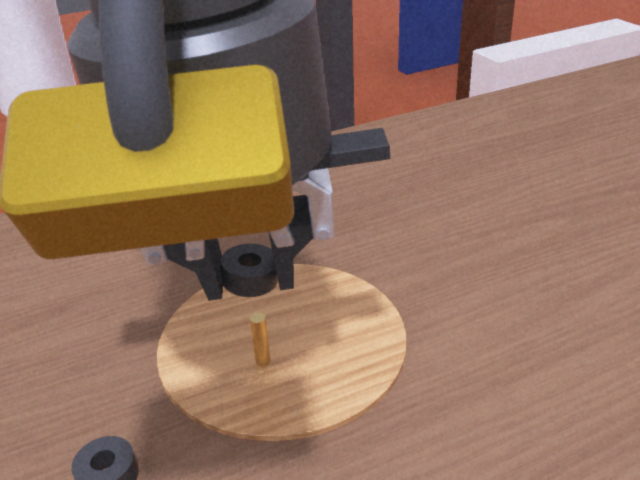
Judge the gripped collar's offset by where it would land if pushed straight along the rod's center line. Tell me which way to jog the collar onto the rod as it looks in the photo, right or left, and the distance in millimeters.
Right, 1.2 millimeters

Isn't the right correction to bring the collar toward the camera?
No

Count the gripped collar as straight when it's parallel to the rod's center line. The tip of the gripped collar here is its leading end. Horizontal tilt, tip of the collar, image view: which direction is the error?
Left

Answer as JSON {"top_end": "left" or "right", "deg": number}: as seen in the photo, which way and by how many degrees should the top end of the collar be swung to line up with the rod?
{"top_end": "left", "deg": 5}

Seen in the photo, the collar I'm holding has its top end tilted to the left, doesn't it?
No
